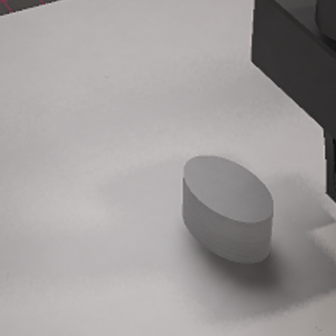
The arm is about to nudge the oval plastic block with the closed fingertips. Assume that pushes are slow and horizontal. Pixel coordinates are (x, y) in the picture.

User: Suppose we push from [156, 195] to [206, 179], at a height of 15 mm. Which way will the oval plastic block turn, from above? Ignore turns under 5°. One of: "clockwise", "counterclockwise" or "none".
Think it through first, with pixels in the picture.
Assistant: In the picture, it goes mostly right.
The center of mass is at [226, 208].
The push's line passes above the center of mass.
Pushing right, above the center of mass, turns it clockwise.
Answer: clockwise
